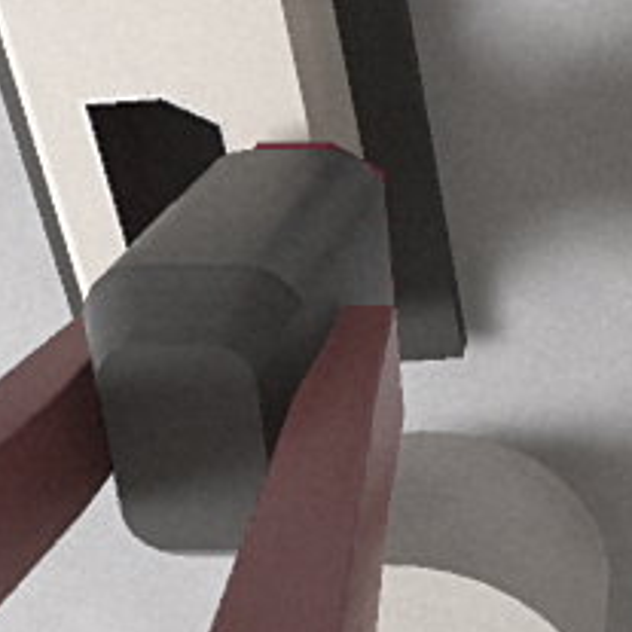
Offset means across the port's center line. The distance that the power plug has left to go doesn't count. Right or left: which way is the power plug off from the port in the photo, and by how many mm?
Right, 17.7 mm

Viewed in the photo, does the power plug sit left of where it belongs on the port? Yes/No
No

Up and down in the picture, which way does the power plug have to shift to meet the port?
Up

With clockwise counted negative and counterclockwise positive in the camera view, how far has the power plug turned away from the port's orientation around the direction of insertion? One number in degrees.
-4°

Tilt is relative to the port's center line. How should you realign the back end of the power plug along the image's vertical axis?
Tilt it down

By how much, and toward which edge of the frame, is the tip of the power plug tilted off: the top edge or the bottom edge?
4° toward the bottom edge

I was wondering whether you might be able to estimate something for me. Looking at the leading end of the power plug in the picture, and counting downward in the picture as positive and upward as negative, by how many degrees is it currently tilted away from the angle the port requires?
+4°
